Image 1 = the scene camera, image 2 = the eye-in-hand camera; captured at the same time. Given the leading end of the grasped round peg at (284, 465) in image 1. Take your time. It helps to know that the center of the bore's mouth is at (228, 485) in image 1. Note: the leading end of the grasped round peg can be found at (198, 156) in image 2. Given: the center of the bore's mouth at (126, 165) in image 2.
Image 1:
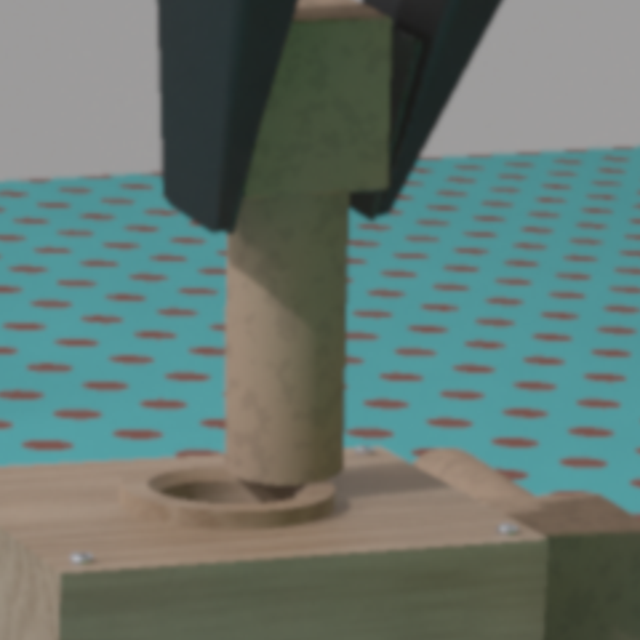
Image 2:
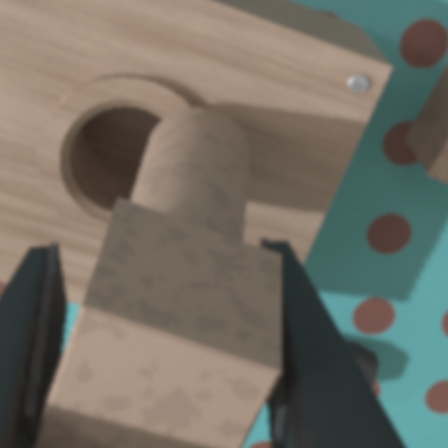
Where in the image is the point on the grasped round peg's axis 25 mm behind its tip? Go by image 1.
(286, 336)
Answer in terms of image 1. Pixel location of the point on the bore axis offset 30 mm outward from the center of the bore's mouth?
(233, 323)
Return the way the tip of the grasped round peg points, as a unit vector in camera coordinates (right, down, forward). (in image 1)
[-0.08, 0.94, 0.33]
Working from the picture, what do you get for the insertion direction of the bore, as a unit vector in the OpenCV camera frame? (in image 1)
[-0.08, 0.97, 0.22]
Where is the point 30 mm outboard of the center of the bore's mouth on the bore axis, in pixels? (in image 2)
(116, 220)
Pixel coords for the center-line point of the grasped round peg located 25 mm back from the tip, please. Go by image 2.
(188, 208)
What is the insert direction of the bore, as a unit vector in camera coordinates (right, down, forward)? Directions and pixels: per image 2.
[-0.01, -0.45, 0.89]
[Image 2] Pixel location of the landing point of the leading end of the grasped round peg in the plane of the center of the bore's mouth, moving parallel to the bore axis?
(198, 153)
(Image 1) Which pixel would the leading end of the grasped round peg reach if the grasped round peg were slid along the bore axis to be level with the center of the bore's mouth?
(284, 472)
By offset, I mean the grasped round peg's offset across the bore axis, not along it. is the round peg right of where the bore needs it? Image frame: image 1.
yes
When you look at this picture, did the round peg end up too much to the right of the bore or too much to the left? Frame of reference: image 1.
right
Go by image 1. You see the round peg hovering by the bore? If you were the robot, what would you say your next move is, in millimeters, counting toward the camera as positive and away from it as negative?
+12.0 mm
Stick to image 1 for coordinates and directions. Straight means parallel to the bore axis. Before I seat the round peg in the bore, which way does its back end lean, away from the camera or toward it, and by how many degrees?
Toward the camera, by 6 degrees.
